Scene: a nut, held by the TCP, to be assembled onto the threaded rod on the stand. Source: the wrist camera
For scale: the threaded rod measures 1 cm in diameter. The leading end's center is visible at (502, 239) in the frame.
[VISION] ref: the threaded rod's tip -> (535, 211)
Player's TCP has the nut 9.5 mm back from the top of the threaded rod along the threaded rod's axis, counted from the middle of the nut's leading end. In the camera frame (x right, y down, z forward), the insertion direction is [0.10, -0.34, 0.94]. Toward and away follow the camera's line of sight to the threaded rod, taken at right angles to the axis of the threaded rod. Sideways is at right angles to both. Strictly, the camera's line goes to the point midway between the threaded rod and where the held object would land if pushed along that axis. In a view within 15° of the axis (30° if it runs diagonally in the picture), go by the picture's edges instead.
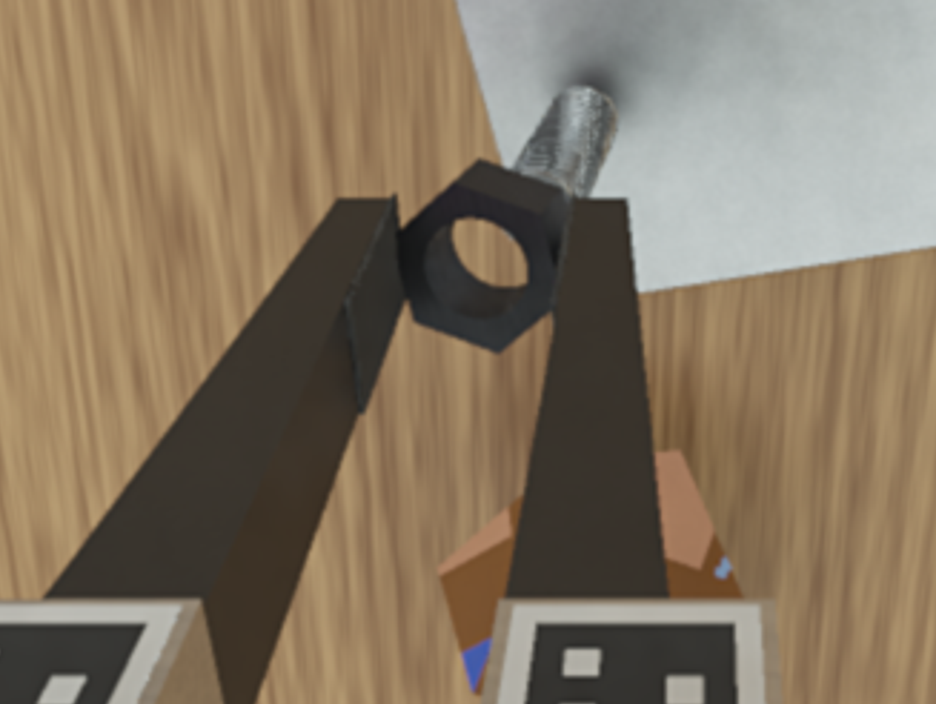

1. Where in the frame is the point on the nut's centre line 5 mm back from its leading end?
(486, 257)

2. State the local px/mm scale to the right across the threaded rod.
9.0

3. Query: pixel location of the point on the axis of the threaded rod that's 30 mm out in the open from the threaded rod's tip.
(464, 343)

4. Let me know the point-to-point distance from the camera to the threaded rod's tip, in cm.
15.0 cm

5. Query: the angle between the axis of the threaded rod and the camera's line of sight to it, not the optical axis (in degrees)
26.8

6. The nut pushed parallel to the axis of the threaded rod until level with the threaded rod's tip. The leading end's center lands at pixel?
(522, 203)

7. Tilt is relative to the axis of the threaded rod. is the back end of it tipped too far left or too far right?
left

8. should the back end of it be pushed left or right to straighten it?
right

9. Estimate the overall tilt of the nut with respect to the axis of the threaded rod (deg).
5.7
